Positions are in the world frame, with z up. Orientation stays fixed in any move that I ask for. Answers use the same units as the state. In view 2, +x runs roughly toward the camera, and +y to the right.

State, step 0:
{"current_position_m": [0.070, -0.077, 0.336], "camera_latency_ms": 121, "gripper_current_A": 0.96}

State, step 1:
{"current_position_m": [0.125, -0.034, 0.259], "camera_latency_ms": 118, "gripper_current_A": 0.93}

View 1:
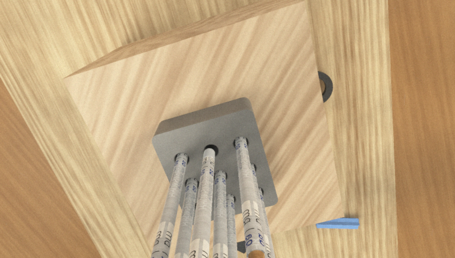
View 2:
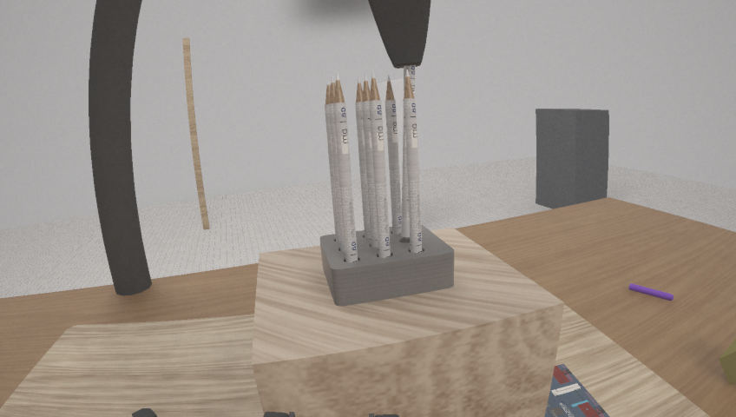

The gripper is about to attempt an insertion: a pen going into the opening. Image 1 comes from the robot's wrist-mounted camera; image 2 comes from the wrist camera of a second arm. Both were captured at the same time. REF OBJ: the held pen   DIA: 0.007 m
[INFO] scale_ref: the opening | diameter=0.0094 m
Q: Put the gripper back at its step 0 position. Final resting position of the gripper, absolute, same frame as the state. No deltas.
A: [0.070, -0.077, 0.336]
